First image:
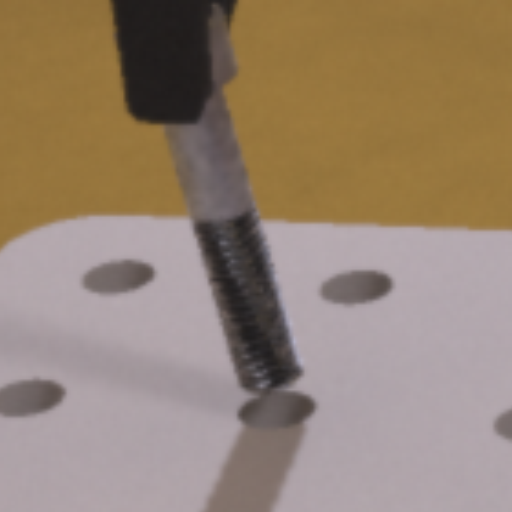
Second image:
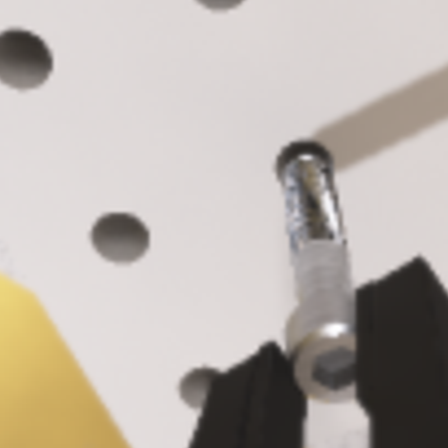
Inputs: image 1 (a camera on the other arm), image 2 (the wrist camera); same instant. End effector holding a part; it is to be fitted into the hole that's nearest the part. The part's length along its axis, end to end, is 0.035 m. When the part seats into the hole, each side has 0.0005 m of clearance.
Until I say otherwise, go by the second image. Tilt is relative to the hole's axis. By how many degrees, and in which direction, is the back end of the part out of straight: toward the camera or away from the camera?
5°, away from the camera
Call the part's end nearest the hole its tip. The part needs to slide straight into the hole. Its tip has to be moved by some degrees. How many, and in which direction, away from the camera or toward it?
5 degrees, away from the camera.
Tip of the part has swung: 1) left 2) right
1
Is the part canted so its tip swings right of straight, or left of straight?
Left
